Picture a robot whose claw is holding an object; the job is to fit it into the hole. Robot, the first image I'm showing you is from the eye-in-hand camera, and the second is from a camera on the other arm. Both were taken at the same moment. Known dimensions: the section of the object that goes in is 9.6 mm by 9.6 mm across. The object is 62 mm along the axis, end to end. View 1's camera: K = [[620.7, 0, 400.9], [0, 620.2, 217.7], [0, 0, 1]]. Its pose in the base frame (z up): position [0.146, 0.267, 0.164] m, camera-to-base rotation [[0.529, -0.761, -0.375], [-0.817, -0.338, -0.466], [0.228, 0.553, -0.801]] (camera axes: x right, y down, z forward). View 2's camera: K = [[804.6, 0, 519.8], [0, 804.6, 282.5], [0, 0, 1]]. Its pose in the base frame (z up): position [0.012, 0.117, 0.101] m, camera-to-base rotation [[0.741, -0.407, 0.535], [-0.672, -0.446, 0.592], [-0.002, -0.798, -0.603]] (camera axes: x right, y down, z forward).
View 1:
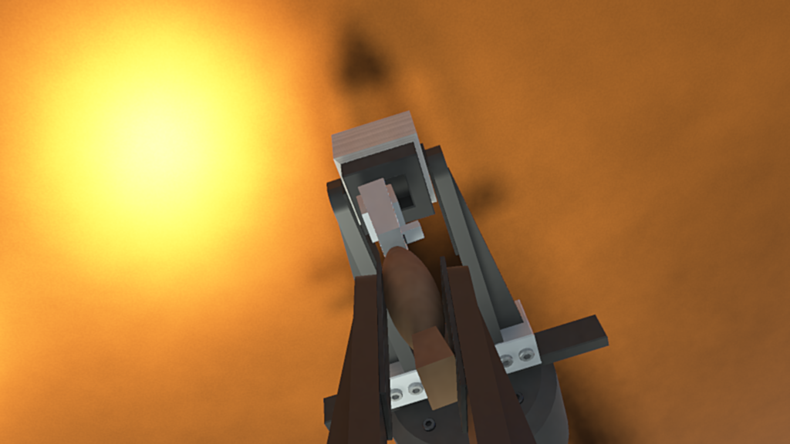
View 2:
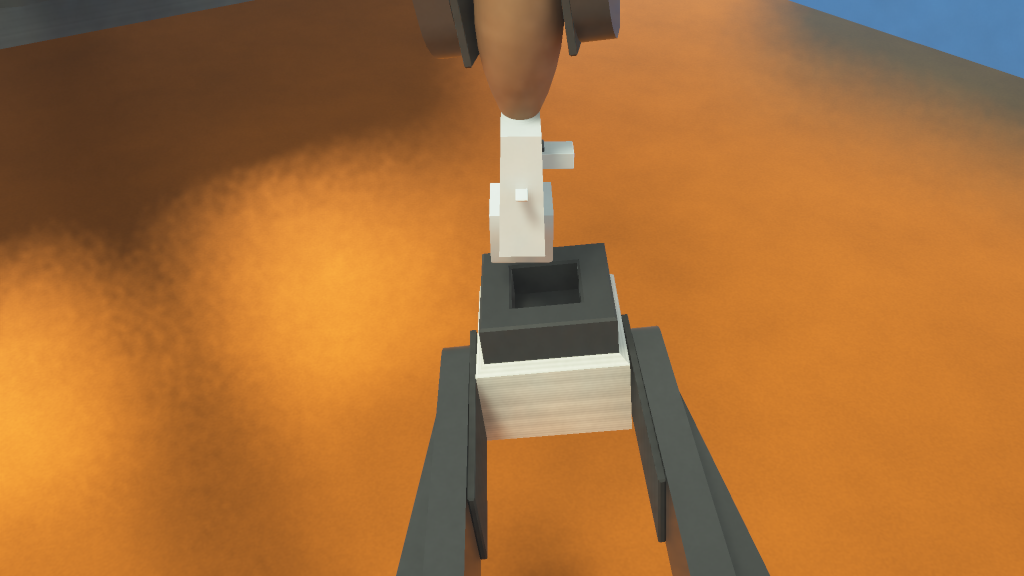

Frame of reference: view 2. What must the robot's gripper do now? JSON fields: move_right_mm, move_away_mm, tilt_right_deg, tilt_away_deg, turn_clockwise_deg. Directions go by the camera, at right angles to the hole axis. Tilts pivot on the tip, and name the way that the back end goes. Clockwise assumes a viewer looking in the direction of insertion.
{"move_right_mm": 3.1, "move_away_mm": -3.0, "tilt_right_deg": -5, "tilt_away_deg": 2, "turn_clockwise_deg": 0}

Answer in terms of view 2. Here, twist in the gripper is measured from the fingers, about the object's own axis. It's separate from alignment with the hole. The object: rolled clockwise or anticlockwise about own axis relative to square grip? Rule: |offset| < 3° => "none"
anticlockwise

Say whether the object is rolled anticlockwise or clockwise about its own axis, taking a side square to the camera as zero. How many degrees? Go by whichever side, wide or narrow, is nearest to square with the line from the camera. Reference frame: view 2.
0°
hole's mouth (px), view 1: [390, 196]
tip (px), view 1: [378, 203]
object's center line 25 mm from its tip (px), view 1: [399, 261]
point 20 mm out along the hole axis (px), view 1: [399, 240]
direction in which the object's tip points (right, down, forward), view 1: [-0.23, -0.57, 0.79]
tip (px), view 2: [521, 245]
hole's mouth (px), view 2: [545, 283]
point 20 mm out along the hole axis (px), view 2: [533, 174]
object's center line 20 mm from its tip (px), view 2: [520, 133]
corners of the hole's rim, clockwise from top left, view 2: [511, 266], [576, 260], [581, 300], [511, 307]
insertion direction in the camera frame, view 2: [0.10, 0.80, 0.59]
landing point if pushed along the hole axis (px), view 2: [525, 274]
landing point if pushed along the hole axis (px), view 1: [376, 191]

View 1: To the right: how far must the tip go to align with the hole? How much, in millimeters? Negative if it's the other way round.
+3.5

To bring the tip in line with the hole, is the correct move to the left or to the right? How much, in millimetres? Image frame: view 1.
3.5 mm right
